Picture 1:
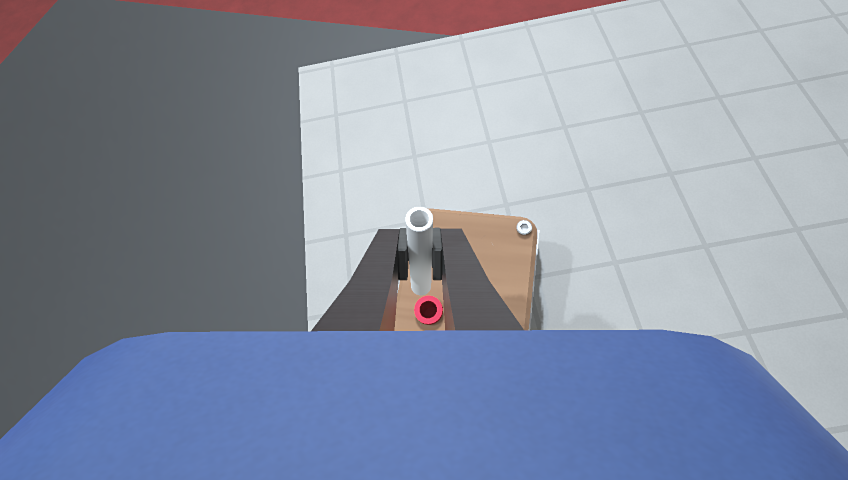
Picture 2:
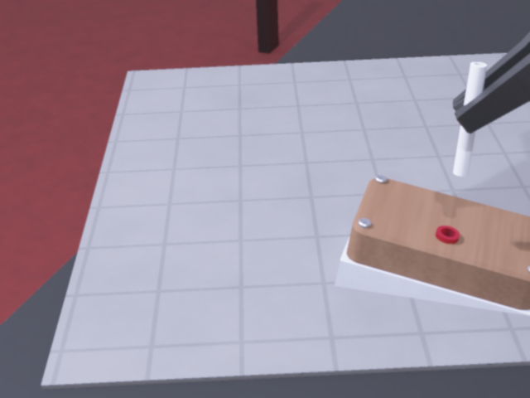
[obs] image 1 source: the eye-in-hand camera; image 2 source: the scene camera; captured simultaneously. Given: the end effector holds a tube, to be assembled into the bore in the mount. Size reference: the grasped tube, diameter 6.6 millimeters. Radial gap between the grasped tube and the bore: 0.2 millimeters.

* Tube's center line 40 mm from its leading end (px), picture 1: (419, 235)
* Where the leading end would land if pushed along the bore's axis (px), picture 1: (433, 304)

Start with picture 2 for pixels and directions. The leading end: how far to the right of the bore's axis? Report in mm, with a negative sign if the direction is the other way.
-2.4

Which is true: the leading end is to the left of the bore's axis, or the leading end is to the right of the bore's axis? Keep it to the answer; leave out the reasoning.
Left
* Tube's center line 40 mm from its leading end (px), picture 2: (475, 85)
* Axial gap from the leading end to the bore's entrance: 30.6 mm
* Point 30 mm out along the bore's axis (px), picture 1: (415, 292)
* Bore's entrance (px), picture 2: (448, 232)
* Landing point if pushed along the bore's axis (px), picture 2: (443, 229)

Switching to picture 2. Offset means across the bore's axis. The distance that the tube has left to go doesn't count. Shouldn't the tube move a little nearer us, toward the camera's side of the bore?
Yes

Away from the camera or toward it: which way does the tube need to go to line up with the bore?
toward
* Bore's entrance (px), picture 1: (428, 309)
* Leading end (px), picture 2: (460, 173)
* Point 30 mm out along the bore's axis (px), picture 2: (465, 177)

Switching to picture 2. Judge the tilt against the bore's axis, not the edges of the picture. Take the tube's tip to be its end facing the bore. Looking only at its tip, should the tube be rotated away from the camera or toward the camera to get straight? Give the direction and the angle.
Away from the camera, 7°
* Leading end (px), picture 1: (421, 285)

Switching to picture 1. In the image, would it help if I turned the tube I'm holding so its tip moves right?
Yes

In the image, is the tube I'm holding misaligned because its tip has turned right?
No
